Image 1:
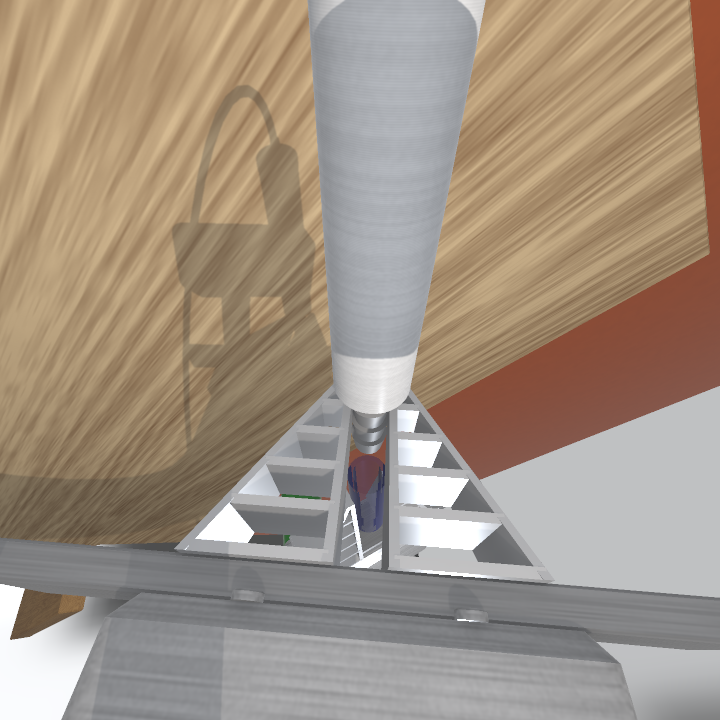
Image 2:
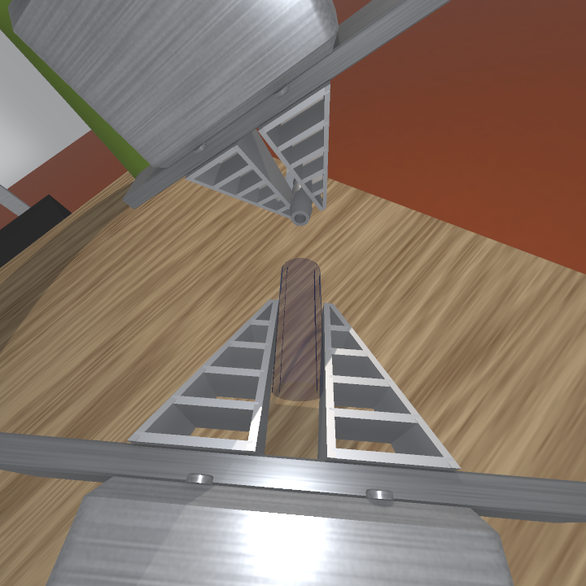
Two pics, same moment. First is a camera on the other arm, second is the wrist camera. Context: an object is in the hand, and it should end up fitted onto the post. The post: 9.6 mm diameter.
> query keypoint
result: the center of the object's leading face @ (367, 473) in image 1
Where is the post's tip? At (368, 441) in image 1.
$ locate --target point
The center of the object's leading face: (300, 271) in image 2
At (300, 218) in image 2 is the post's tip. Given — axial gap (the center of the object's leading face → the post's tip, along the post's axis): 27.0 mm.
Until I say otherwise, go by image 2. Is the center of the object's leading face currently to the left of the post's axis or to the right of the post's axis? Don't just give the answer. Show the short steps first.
Leading end at (300, 271), post at (300, 218)
Gap along the axis ≈ 27.0 mm
Pushed straight on, it lands at (304, 223)
Its miss has a component of 4.6 px right
Scale that way ≈ 2.45 px/mm
Offset = 4.6 / 2.45 = 1.9 mm
So: right
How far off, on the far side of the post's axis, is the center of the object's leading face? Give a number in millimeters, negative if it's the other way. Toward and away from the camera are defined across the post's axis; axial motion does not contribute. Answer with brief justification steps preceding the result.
Image 2: leading end at (300, 271), post at (300, 218)
Image 1: leading end at (367, 473), post at (368, 441)
Let g be the gap along the axis, d the offset away from image 2's camera, and s the offset to the right in image 2
s ≈ 1.9 mm
In image 2 it looks 18.0 mm out along the axis: 0.6 g + 0.8 d - 0.01 s = 18.0
In image 1 it looks 10.6 mm out along the axis: 0.49 g - 0.73 d - 0.49 s = 10.6
Solving: g = 27.0 mm, d = 2.3 mm
So: 2.3
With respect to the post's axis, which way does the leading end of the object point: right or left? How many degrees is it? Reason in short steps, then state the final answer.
Leading end at (300, 271)
30 mm back along its center line: (299, 347)
If it were straight, that would be at (295, 347)
The difference has a component of 4.2 px right
At about 3.46 px/mm, that's 4.2 / 3.46 = 1.2 mm
Its tail end leans asin(1.2 / 30) = 2° that way, so its leading end points left
So: 2° left
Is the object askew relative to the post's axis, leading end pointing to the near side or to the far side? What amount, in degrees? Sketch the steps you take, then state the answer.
If it were straight, the object would be seen about 47° from end-on
It's seen about 47° from end-on
Its tail end leans 47 - 47 = 0°
So: 0°
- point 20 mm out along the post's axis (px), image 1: (366, 472)
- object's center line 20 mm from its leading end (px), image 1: (367, 495)
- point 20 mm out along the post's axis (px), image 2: (297, 252)
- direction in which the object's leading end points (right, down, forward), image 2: [0.03, -0.78, 0.63]
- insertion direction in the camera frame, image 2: [0.07, -0.78, 0.62]
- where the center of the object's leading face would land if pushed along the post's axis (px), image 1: (370, 432)
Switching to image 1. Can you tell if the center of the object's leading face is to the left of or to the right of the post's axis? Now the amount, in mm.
0.3 mm right
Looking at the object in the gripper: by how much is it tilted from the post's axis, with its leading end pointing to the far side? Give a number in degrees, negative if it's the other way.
-1
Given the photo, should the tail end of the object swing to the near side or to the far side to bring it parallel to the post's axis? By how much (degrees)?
1° to the near side
